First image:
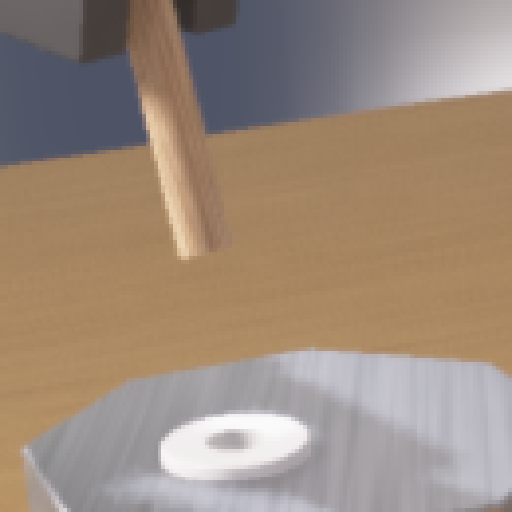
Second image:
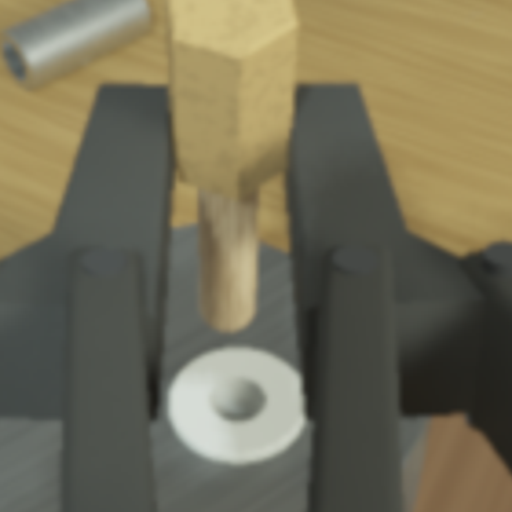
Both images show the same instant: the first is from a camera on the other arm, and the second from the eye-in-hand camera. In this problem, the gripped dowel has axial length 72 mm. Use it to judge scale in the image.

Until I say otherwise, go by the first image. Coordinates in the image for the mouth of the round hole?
(235,439)
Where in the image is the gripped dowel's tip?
(206,250)
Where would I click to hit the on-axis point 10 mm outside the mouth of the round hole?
(229,379)
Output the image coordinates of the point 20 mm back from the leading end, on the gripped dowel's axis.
(175,127)
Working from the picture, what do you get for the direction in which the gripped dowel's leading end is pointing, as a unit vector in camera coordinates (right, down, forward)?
[0.25, 0.97, 0.06]
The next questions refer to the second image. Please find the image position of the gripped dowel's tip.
(226,307)
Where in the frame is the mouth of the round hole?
(237,399)
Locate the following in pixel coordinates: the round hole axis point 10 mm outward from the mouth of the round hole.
(237,365)
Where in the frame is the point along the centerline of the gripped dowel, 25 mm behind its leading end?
(227,223)
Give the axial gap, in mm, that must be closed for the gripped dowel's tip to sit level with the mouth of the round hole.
30 mm
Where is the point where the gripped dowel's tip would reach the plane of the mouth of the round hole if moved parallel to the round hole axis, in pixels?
(228,417)
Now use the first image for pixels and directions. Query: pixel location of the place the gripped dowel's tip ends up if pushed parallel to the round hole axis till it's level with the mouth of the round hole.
(224,431)
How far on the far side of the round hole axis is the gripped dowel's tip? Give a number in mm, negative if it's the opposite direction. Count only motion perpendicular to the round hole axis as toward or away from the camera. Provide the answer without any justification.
4
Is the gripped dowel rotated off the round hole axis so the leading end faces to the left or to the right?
Right
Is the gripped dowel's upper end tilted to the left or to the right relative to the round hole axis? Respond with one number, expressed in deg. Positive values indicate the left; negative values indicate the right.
8
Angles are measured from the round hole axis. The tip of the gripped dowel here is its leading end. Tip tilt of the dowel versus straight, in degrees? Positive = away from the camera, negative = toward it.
-8°
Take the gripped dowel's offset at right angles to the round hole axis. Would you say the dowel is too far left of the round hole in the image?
Yes
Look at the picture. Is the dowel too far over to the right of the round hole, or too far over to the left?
left
